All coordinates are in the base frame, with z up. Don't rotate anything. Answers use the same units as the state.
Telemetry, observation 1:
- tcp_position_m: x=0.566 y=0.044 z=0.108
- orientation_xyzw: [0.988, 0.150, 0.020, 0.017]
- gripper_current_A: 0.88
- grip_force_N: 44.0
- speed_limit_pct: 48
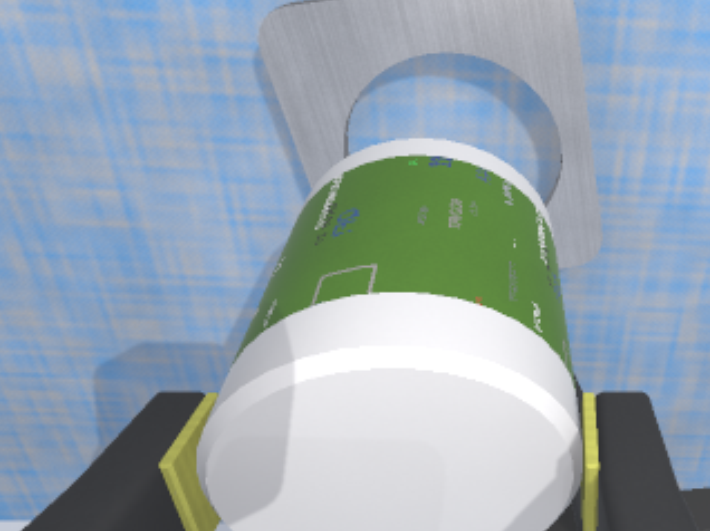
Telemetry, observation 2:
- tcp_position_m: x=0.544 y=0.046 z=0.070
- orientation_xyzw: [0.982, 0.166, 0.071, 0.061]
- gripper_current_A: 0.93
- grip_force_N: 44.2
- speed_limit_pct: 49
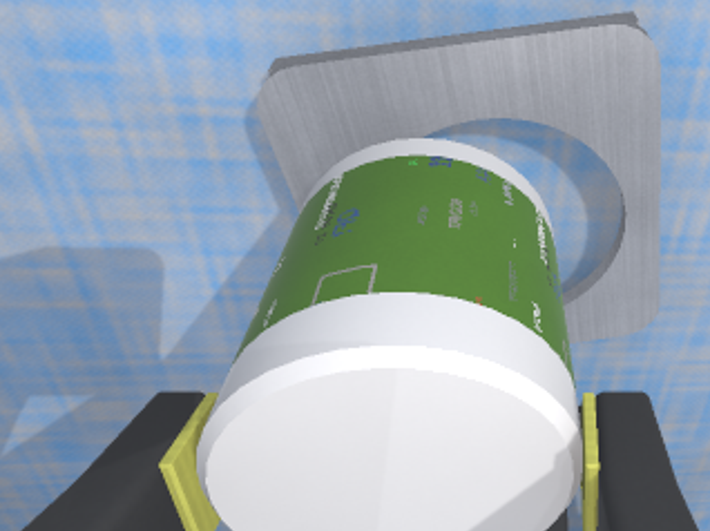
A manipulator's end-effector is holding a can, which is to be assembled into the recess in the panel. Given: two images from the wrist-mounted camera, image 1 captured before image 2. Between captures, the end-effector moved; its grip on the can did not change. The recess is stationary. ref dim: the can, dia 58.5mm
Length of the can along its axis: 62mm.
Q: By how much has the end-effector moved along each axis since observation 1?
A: x=-0.022 y=0.002 z=-0.038
